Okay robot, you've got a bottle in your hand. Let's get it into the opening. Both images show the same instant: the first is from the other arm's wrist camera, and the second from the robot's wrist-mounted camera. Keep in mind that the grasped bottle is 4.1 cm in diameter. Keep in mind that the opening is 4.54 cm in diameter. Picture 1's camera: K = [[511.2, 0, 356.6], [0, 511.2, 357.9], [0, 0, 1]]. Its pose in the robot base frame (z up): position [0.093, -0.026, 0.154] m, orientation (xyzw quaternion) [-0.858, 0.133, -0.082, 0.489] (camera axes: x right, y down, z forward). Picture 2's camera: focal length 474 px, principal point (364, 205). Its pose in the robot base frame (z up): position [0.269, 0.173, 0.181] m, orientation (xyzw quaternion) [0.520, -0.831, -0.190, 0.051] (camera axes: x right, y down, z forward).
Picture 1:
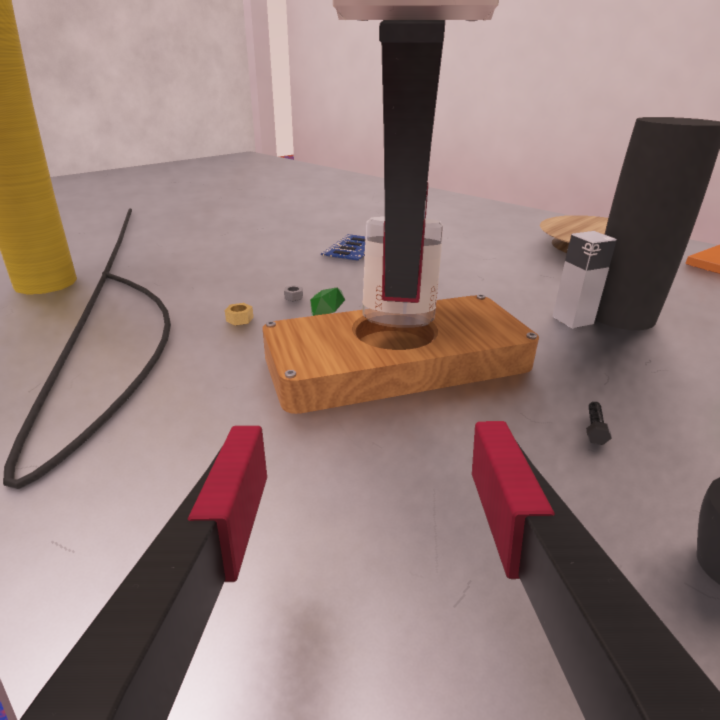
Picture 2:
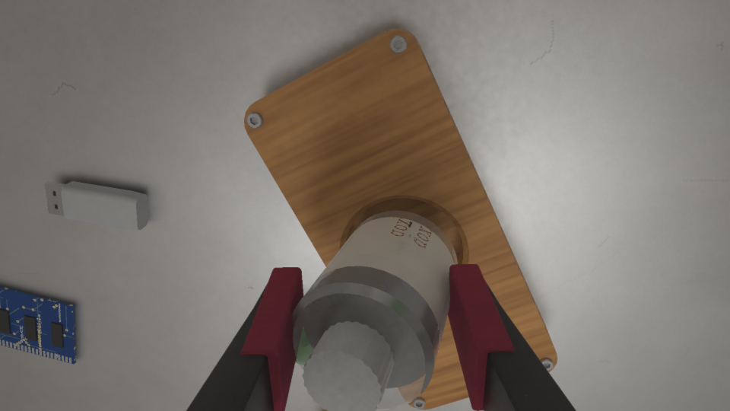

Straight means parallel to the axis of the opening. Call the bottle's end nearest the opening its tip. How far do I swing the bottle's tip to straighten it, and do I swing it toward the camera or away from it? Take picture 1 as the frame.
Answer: 11°, away from the camera

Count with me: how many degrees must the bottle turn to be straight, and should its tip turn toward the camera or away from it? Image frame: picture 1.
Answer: 11 degrees, away from the camera.

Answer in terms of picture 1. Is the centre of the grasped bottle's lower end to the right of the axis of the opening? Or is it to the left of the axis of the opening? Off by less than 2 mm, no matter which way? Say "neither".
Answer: neither

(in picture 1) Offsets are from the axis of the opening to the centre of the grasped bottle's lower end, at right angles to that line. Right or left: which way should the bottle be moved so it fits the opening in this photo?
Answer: left
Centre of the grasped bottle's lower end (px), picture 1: (398, 318)
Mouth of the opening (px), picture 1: (394, 328)
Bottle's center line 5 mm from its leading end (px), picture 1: (398, 309)
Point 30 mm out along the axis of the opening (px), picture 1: (397, 279)
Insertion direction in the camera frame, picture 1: [-0.01, 0.86, 0.51]
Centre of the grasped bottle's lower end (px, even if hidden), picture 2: (402, 260)
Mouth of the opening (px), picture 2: (403, 255)
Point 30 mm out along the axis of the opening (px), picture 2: (399, 298)
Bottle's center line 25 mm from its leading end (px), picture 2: (384, 296)
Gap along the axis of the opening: 0.67 cm
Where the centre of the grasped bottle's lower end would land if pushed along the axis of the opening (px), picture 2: (402, 252)
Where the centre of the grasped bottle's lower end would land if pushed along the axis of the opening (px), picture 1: (397, 328)
